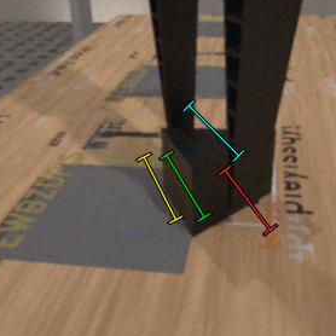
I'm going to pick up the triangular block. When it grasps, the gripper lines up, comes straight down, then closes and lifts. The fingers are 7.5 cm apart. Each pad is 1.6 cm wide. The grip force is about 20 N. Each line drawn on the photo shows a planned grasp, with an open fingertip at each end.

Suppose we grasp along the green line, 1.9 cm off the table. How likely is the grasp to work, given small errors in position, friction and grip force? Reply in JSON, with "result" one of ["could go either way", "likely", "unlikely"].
{"result": "likely"}
